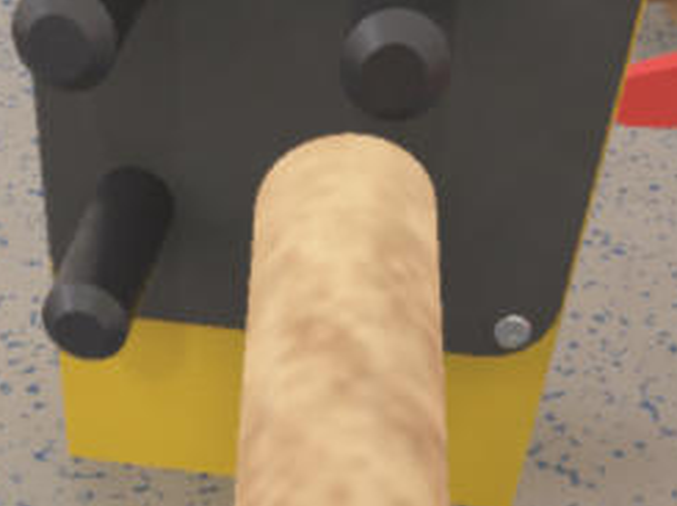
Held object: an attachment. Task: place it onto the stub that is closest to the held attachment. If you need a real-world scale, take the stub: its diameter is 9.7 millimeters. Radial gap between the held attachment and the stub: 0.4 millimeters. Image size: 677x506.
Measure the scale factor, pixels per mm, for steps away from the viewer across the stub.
11.8
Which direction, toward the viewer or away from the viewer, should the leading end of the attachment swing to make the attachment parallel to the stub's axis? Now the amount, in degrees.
away, 9°
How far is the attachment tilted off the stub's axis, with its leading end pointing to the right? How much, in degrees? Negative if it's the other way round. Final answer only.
-7
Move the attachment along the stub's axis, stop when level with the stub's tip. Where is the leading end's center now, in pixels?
(362, 121)
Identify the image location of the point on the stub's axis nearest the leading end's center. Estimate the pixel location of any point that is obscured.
(378, 165)
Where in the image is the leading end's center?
(344, 211)
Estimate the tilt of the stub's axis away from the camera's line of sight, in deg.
23°
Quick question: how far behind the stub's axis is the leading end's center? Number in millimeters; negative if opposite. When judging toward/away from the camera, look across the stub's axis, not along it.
4.2
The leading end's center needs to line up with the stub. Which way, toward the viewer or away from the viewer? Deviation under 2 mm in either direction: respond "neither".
toward
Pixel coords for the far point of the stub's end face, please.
(387, 109)
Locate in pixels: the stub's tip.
(393, 77)
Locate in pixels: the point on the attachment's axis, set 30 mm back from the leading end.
(340, 501)
